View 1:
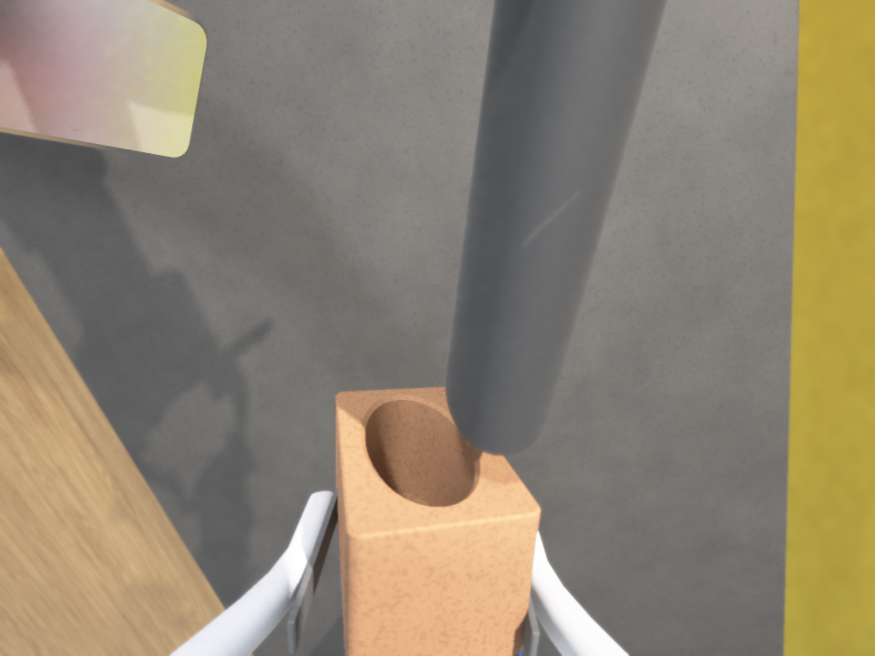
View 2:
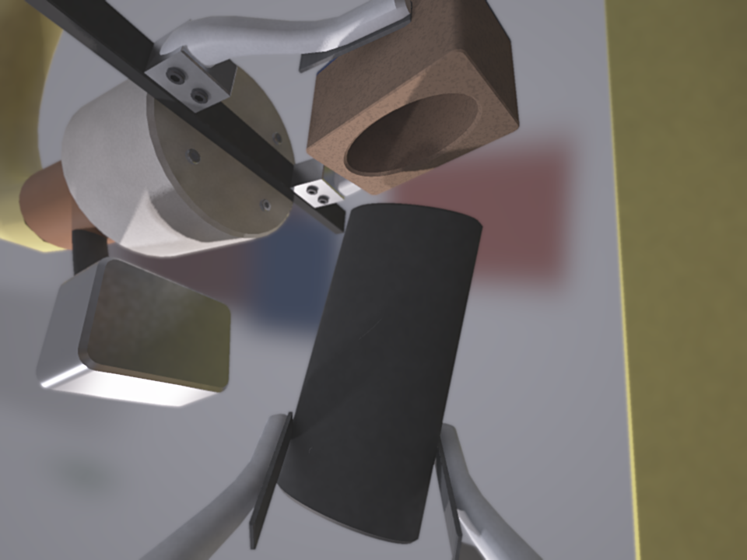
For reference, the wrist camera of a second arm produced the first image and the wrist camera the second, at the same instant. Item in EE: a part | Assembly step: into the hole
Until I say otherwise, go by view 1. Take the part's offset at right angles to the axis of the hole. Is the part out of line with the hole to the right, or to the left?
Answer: right
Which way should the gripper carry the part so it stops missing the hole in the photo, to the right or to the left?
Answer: It should carry it to the left.
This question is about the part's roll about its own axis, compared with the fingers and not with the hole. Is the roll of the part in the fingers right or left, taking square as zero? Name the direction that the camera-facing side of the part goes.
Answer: right
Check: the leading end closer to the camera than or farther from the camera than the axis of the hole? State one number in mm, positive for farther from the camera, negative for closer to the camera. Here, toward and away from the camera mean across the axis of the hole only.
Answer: -2.7
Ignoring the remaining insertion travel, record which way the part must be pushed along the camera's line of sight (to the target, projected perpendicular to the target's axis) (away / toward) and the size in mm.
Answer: Away, 2.7 mm
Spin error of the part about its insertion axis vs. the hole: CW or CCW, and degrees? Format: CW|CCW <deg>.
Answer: CW 22
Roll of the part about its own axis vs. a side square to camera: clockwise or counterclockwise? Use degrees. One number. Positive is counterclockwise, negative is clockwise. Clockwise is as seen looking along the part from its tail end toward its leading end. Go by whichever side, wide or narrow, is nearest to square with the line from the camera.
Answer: 4
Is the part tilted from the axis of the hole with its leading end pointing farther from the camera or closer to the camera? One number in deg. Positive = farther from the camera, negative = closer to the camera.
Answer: 14
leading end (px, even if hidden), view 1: [498, 381]
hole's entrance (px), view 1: [416, 438]
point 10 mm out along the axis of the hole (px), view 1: [419, 392]
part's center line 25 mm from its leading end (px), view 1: [523, 254]
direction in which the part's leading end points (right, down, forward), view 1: [-0.10, 0.87, 0.49]
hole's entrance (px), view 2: [405, 141]
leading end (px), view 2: [413, 216]
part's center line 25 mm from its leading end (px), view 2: [393, 296]
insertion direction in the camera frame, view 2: [0.05, -0.94, 0.34]
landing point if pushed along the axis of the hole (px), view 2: [414, 174]
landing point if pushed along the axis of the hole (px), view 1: [491, 451]
